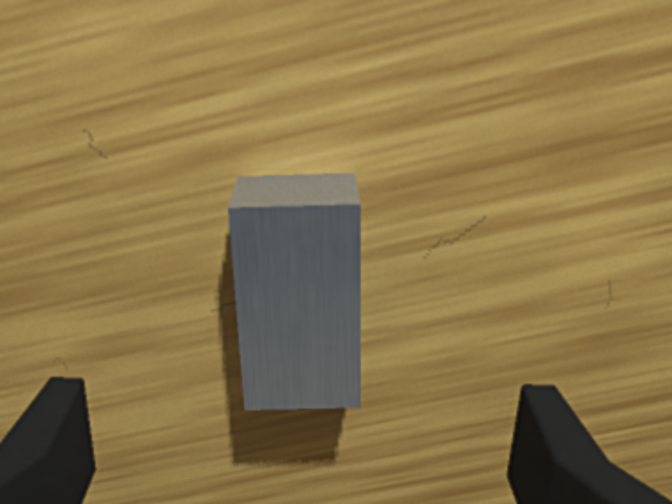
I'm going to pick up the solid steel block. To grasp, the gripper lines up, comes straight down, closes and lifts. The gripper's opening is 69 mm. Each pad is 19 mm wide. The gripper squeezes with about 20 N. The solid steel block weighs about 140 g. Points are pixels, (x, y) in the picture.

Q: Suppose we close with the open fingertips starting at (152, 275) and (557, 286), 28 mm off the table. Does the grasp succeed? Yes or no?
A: No
